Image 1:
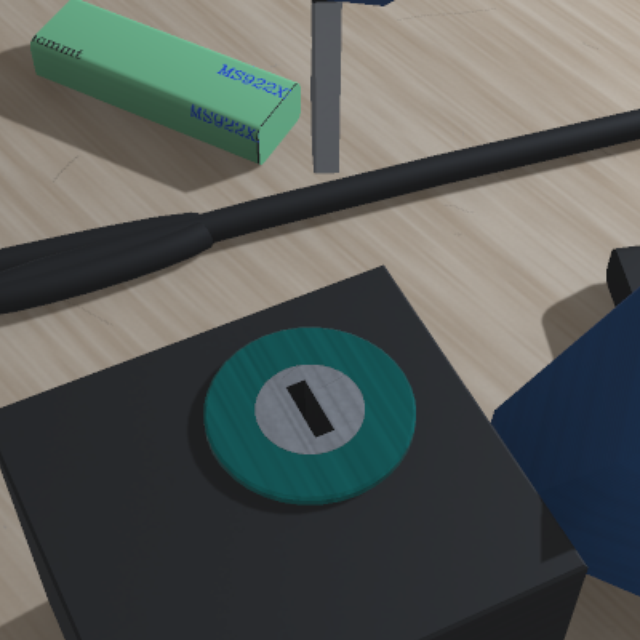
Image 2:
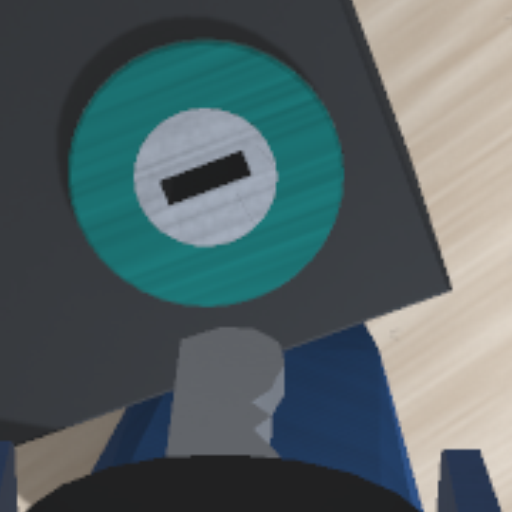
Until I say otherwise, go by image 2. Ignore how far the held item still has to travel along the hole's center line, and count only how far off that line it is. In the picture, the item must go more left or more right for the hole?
More left
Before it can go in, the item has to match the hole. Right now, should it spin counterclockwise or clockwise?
counterclockwise
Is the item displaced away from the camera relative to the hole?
Yes
